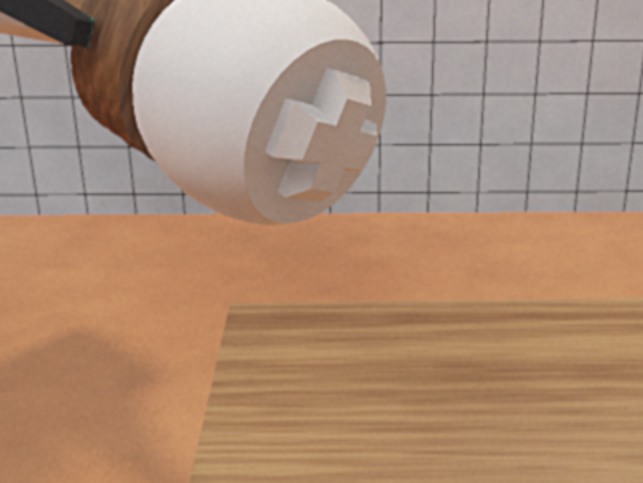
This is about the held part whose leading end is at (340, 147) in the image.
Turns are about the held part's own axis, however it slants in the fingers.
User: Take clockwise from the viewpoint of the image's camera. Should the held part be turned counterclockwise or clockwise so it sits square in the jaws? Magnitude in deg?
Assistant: 5° counterclockwise
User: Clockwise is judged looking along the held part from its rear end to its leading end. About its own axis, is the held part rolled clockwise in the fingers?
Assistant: no
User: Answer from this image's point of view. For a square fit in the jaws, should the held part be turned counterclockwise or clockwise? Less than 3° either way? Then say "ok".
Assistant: counterclockwise
